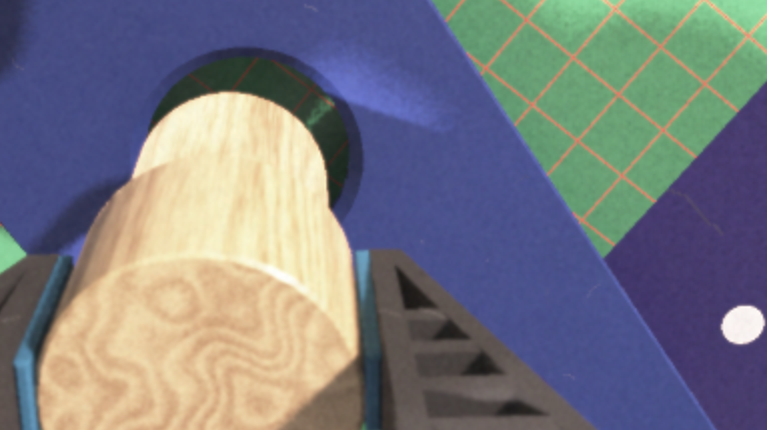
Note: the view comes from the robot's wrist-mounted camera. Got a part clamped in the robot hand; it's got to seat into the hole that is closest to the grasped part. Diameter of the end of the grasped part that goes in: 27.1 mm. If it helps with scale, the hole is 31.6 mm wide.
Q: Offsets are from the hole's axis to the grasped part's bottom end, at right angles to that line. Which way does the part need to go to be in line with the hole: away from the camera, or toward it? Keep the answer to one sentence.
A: It needs to go away from the camera.

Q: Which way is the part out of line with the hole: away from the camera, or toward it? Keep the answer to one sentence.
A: It is out of line toward the camera.

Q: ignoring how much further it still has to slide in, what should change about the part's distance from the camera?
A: make it farther

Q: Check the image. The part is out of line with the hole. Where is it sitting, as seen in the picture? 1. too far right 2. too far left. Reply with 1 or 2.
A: 2

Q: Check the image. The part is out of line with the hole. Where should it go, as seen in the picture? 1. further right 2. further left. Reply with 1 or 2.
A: 1

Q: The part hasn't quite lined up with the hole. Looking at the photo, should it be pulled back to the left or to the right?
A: It should be pulled back to the right.
